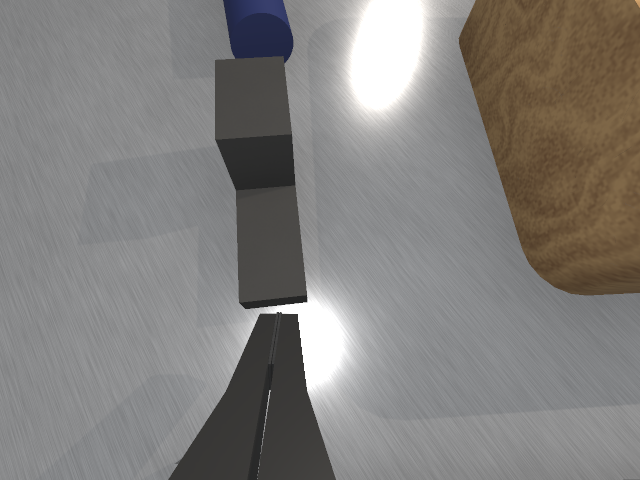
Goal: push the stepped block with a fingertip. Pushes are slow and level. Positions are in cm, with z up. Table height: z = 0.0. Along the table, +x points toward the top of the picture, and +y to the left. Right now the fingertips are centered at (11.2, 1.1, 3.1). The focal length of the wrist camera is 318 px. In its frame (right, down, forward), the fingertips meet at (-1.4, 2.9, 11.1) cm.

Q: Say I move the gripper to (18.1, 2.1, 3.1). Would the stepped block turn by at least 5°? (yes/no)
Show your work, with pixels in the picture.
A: The push goes from (279, 323) to (262, 158).
In the picture, it goes mostly up.
The center of mass is at (263, 169). Projected to the push's height, it's at (260, 154).
The push's line passes through the center of mass.
Pushing up, through the center of mass, slides it with almost no turn.
Answer: no
